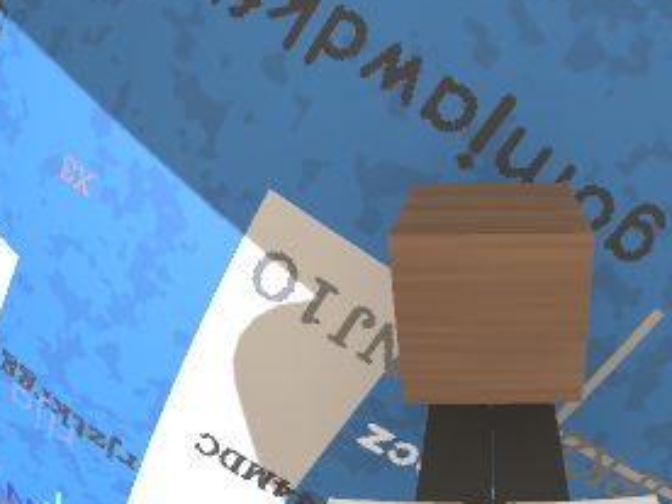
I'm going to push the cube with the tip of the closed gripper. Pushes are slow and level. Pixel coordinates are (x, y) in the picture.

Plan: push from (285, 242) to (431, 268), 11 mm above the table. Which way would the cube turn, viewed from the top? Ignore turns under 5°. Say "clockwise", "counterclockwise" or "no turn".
no turn
